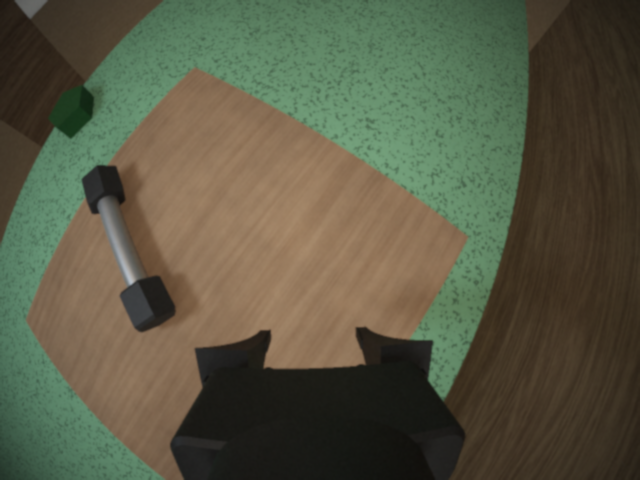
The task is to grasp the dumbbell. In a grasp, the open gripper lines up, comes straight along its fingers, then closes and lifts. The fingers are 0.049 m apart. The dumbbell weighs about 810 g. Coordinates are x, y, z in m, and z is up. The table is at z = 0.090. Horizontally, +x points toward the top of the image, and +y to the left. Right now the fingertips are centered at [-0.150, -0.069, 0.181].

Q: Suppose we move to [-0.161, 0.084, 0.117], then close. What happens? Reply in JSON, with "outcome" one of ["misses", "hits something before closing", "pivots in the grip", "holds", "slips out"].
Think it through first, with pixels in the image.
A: Open fingertips: [123, 321] and [165, 325]
Their height above the table: 0.027 m
Way in: clear.
The fingers overlap it by 0.016 m from their tips.
They meet a corner or a slope.
That's too steep for friction to hold.
Answer: {"outcome": "slips out"}
